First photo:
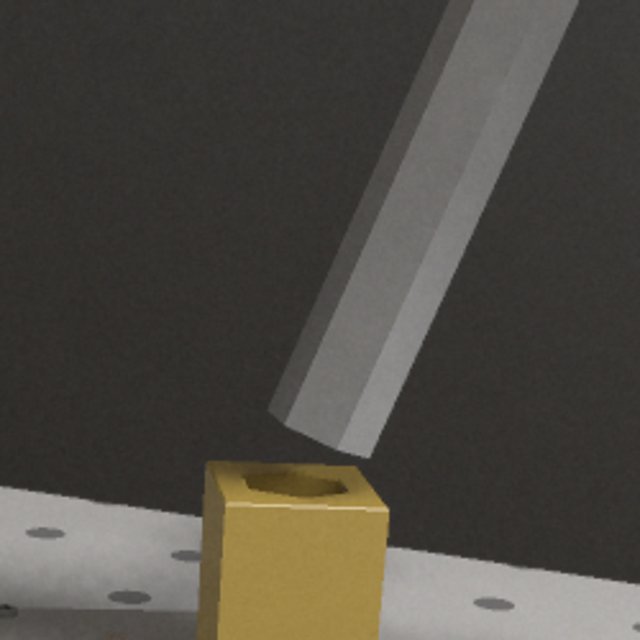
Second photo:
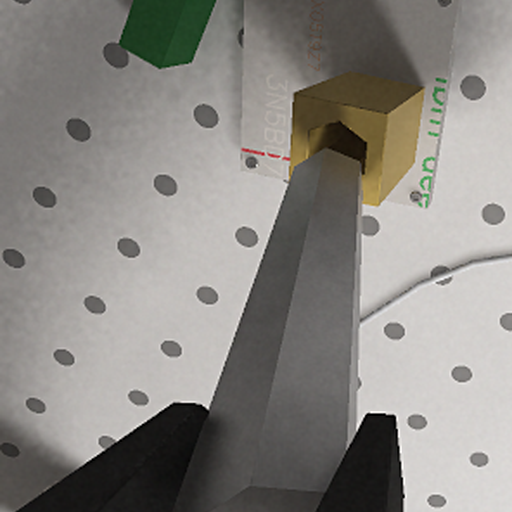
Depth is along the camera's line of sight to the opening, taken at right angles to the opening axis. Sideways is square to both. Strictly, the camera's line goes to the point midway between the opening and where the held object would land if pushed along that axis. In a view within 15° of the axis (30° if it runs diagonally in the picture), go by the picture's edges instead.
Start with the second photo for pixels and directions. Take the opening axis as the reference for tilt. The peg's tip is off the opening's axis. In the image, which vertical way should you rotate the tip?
Down
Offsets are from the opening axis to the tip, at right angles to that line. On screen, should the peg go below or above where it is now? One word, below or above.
above
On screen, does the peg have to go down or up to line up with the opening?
Up
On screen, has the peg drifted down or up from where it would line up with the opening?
Down
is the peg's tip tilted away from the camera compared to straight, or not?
yes
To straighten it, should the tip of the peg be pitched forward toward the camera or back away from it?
The tip should be pitched forward toward the camera.
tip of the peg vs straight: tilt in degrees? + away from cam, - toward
+14°
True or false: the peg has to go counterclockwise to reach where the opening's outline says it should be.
False.
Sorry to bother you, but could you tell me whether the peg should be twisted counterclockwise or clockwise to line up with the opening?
Clockwise
